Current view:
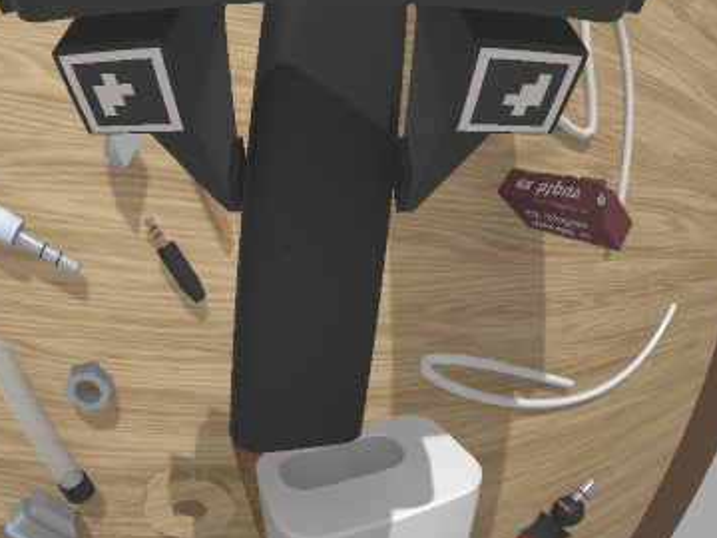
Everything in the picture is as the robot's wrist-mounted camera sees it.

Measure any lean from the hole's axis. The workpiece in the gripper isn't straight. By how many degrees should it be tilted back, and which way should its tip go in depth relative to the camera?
4°, tip away from the camera
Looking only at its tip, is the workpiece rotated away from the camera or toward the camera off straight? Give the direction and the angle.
Toward the camera, 4°
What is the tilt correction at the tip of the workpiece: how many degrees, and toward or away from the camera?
4° away from the camera
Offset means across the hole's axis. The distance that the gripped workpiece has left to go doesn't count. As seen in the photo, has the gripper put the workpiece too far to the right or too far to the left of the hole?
It has put it too far to the left.
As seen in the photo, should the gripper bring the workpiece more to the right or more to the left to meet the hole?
It should bring it more to the right.
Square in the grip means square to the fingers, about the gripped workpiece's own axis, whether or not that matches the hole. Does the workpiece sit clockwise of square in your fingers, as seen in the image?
No
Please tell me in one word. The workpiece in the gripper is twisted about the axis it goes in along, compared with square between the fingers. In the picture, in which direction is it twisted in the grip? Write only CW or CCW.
CCW
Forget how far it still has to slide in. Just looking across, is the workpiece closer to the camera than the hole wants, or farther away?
closer
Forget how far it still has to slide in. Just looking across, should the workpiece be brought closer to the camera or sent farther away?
farther away
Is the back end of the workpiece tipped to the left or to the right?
right
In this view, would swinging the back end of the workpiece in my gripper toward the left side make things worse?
No
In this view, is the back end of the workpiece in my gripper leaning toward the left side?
No
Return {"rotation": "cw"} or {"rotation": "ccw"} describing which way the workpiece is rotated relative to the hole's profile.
{"rotation": "ccw"}
